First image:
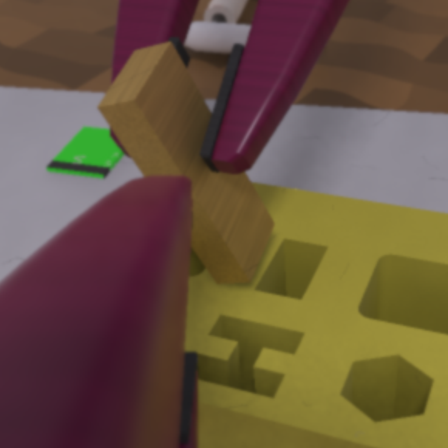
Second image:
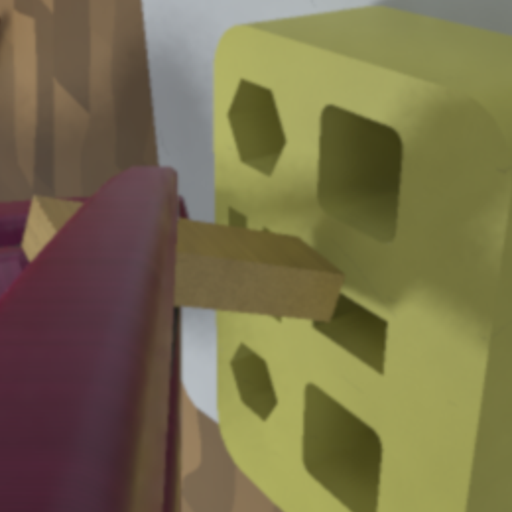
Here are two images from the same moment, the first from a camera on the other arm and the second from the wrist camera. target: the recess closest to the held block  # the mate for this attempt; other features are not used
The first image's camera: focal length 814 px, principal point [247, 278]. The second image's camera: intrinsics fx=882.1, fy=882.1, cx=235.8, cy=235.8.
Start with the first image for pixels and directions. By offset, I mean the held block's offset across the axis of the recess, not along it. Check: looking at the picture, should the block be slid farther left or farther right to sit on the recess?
Farther right
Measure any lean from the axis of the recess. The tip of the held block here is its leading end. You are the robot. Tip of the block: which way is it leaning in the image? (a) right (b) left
a
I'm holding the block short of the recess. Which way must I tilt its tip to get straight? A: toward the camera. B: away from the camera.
A
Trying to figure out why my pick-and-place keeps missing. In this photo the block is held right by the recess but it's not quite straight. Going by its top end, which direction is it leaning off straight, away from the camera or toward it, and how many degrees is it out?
Toward the camera, 4°
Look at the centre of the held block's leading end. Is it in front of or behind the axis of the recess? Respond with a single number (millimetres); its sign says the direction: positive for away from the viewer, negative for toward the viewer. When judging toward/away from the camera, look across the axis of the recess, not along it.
-0.3
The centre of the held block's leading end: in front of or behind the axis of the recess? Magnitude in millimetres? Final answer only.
in front, 0.3 mm
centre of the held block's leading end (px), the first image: [246, 253]
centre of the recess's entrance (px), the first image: [292, 267]
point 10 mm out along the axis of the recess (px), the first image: [291, 234]
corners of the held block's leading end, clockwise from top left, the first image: [242, 227], [275, 224], [250, 282], [217, 284]
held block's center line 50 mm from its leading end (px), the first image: [140, 82]
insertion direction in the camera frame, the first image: [0.06, 0.77, 0.63]
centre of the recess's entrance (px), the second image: [347, 324]
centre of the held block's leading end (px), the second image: [313, 277]
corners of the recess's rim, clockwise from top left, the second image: [313, 275], [387, 321], [383, 376], [311, 327]
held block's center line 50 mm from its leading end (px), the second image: [52, 243]
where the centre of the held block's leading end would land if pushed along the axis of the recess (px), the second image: [335, 270]
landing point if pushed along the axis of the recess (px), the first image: [248, 271]
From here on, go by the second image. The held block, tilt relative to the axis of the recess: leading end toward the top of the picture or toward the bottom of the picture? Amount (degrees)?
down, 22°
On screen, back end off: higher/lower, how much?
Higher, 22°
